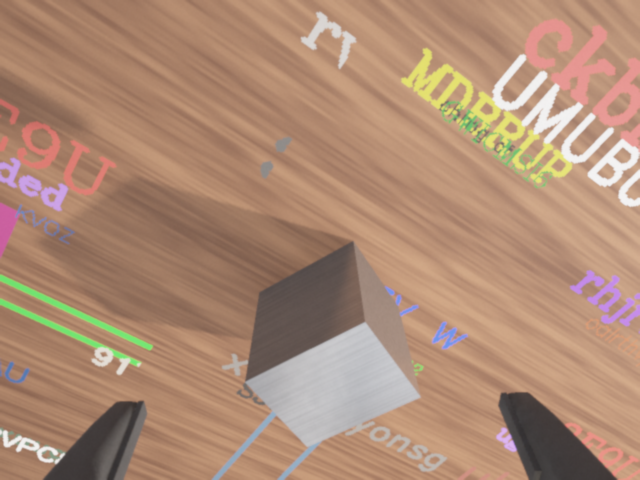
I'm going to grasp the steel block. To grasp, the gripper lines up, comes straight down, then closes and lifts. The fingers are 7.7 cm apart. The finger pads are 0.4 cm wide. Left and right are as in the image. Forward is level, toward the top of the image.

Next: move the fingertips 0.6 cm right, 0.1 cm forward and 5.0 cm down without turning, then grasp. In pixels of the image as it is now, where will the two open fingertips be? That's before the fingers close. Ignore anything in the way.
(212, 278) and (466, 272)

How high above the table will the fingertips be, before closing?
2.0 cm

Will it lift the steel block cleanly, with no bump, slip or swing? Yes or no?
No
